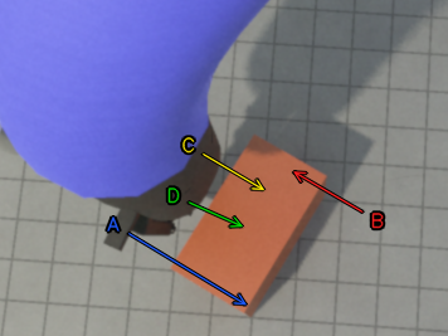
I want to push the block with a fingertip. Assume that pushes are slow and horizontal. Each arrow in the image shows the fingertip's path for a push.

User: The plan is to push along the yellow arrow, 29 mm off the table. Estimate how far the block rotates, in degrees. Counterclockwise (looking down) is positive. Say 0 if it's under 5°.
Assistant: -20
